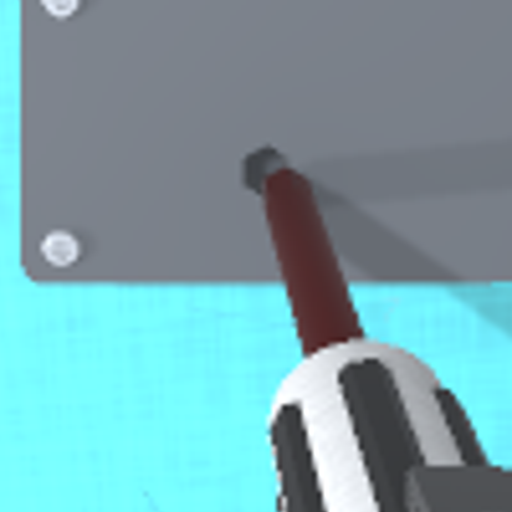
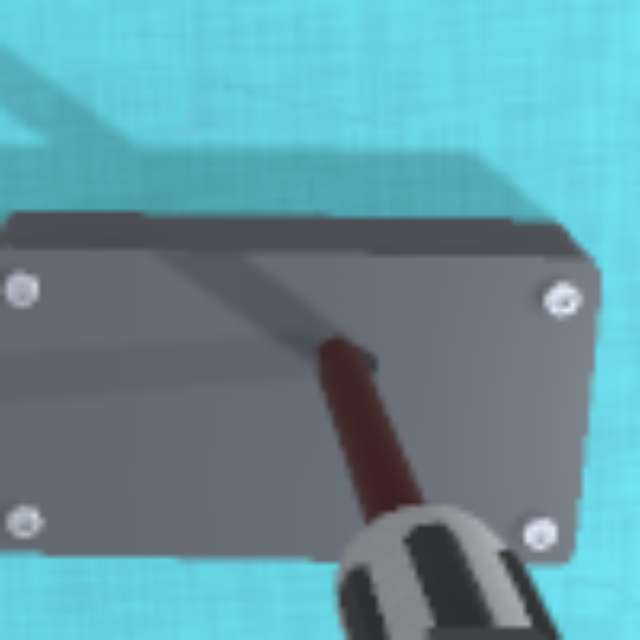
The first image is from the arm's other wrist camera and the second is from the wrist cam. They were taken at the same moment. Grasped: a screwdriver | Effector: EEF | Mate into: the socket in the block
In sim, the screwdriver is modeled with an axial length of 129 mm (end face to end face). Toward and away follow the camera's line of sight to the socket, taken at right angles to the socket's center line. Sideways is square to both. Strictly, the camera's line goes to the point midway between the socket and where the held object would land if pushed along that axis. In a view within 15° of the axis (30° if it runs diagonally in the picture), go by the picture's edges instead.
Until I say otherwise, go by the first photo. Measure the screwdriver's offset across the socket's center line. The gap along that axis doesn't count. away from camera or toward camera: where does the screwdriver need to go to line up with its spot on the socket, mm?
toward camera, 2.9 mm
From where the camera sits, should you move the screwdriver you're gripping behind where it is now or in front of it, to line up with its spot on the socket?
In front
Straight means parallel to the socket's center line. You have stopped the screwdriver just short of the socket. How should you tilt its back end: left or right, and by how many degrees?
Right, 2°
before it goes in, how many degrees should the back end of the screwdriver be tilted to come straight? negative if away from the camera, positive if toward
-2°
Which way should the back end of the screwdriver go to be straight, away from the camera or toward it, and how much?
Away from the camera, 2 degrees.
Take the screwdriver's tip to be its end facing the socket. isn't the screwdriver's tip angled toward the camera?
no
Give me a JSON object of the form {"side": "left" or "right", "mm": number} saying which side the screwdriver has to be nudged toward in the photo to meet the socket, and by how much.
{"side": "left", "mm": 1.3}
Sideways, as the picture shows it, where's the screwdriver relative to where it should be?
Too far right
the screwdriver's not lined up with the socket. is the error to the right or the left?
to the right
